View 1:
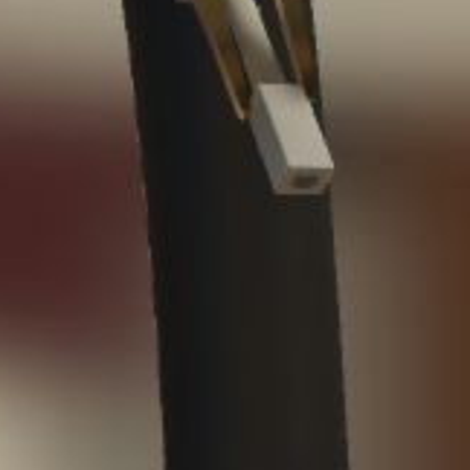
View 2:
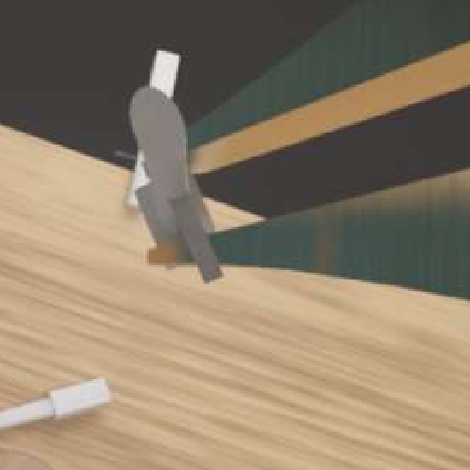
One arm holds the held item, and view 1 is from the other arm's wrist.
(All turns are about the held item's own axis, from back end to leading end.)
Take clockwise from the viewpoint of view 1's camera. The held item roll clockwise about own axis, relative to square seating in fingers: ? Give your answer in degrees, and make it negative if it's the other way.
23
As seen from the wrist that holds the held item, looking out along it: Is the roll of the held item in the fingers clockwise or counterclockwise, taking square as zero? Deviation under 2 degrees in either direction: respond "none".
Counterclockwise
